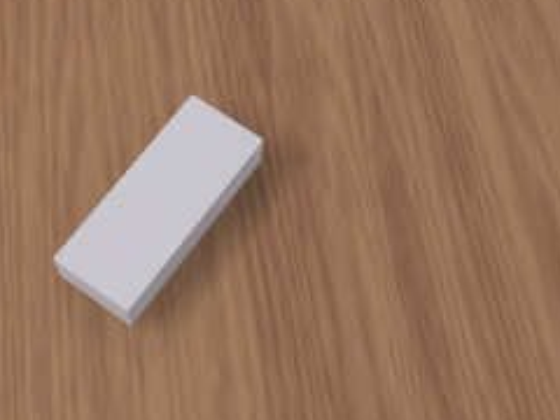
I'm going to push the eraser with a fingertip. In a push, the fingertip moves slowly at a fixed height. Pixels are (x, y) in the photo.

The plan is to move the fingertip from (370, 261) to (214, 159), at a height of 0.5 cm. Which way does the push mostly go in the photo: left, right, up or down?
left

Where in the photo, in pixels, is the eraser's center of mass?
(162, 207)

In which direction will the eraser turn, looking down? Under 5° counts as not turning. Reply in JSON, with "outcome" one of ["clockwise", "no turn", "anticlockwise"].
{"outcome": "anticlockwise"}
